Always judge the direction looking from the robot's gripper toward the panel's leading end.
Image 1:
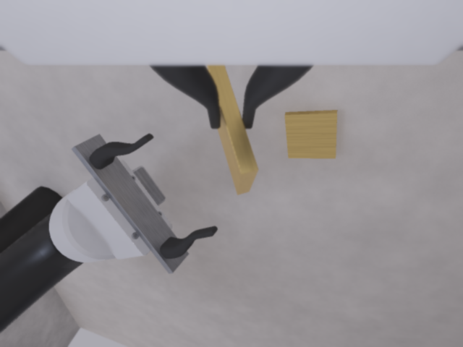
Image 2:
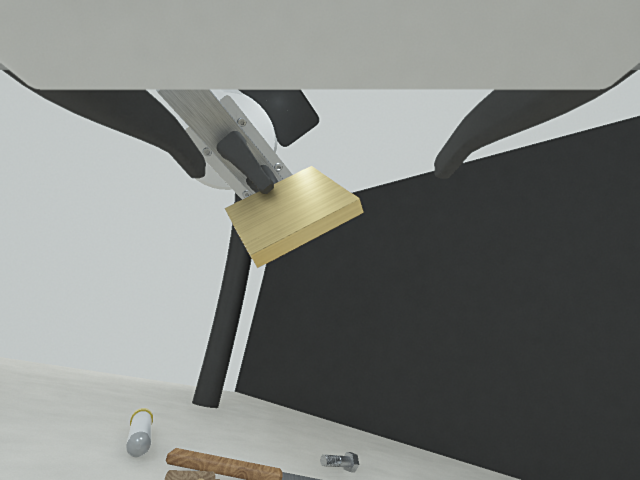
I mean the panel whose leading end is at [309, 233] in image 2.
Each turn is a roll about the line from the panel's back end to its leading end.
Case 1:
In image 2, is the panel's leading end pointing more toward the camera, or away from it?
toward
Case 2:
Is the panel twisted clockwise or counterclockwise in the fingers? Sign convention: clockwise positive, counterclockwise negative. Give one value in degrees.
-16
